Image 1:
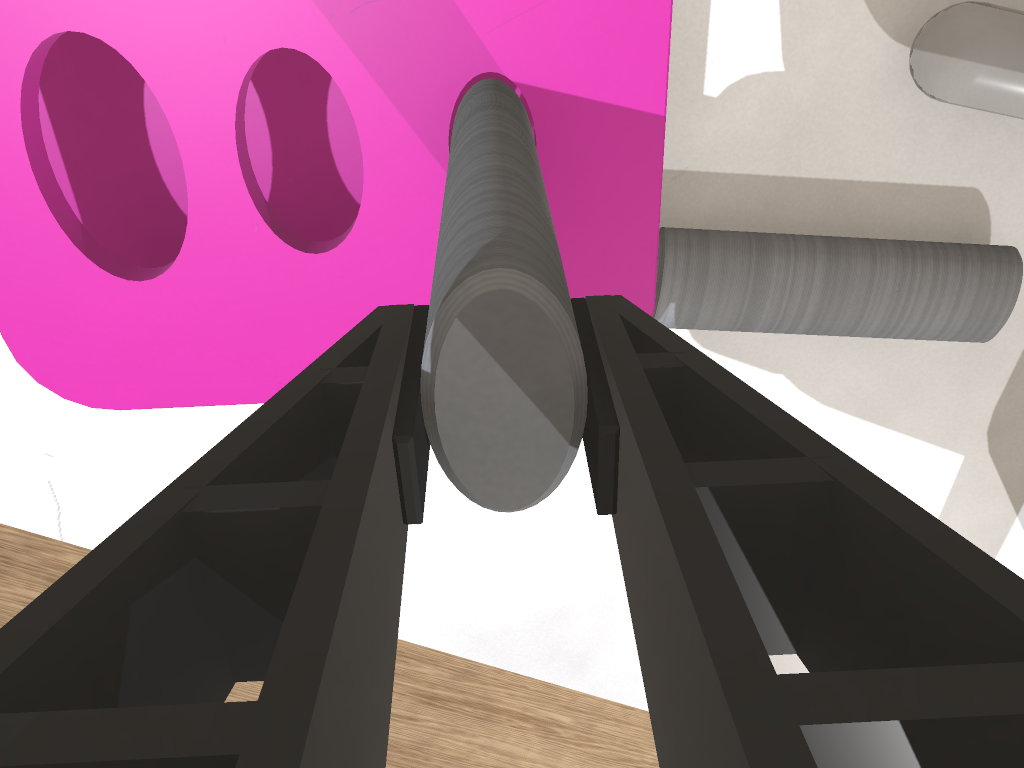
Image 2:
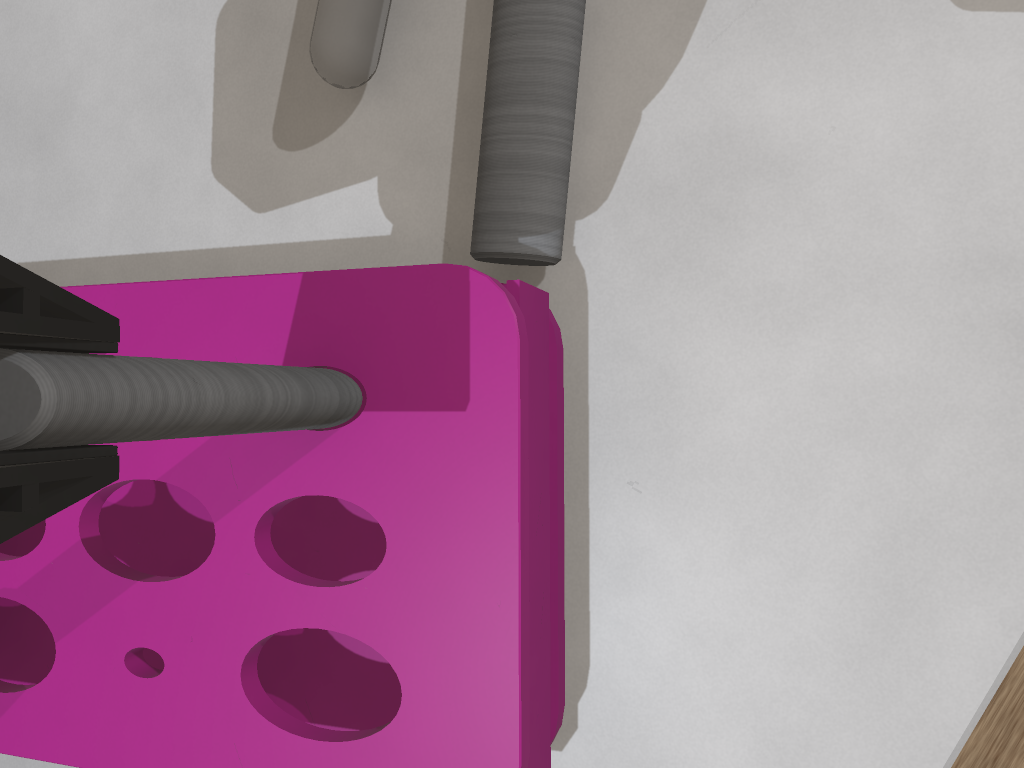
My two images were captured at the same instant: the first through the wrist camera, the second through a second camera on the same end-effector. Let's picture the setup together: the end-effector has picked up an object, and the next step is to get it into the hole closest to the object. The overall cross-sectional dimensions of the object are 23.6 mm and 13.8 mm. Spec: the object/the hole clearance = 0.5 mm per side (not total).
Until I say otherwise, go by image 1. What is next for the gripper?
It's lined up and straight, so slide it straight in.
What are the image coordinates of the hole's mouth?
(492, 148)
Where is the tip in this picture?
(492, 150)
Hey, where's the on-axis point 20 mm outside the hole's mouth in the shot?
(494, 183)
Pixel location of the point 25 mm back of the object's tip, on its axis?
(494, 195)
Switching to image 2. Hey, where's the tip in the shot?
(319, 398)
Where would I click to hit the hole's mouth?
(318, 398)
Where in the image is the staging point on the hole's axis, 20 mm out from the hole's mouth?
(265, 398)
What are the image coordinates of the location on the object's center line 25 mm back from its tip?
(250, 398)
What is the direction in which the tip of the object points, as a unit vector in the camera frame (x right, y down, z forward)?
[0.32, 0.01, 0.95]
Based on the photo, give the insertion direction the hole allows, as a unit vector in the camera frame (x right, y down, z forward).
[0.32, 0.02, 0.95]
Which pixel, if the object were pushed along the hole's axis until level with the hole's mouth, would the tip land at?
(319, 398)
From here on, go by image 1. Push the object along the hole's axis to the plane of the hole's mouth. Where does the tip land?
(492, 150)
